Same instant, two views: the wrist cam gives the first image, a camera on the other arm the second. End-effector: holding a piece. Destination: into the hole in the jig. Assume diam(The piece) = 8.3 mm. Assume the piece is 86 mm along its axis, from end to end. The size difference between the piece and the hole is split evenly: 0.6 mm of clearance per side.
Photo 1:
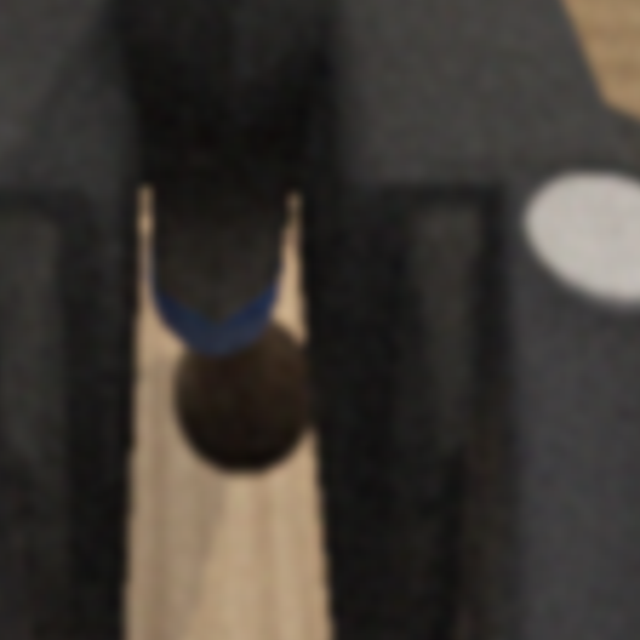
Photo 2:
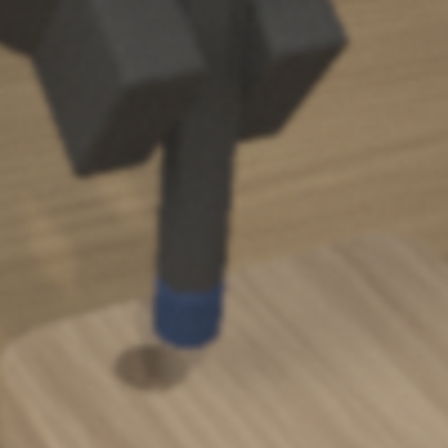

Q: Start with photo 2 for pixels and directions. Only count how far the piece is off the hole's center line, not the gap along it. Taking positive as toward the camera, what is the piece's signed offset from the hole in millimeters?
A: +3 mm

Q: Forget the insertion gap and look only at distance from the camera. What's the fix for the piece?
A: Move it away from the camera.

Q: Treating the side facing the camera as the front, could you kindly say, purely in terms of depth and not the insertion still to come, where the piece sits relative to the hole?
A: In front of it

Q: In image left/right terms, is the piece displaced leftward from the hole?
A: No

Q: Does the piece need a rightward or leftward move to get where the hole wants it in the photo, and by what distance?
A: Leftward, 4 mm
